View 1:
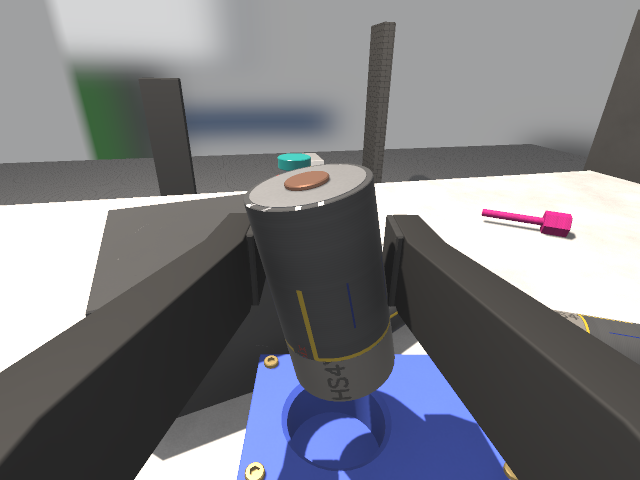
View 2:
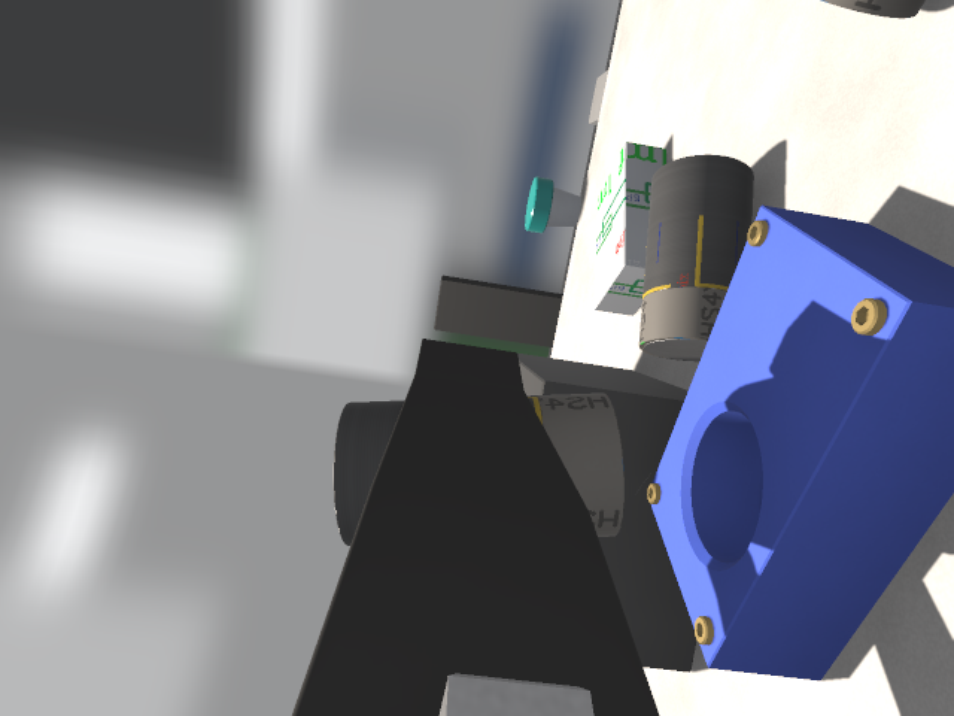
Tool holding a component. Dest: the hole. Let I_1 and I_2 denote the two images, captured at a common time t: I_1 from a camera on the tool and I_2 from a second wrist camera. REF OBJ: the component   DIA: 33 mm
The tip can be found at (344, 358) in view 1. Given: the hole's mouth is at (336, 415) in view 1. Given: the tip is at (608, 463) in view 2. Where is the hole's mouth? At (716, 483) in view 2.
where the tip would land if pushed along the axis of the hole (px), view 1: (340, 415)
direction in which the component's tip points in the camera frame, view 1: [0.18, 0.88, 0.45]
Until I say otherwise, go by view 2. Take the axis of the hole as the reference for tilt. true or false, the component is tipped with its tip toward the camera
true
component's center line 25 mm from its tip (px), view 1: (331, 297)
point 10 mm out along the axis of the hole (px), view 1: (337, 395)
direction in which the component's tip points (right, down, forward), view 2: [1.00, -0.04, 0.00]
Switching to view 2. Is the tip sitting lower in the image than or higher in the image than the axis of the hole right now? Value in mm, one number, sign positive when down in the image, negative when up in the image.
-1.3
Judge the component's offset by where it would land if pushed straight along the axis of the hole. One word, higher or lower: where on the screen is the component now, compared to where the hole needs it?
higher
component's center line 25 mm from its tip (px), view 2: (502, 467)
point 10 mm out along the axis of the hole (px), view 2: (676, 478)
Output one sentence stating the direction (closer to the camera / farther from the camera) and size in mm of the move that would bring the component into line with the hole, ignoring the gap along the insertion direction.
Move it 1.0 mm farther from the camera.
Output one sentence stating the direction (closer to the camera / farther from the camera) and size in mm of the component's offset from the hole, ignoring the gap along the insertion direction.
The component is 1.0 mm closer to the camera.
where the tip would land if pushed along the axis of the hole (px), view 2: (718, 478)
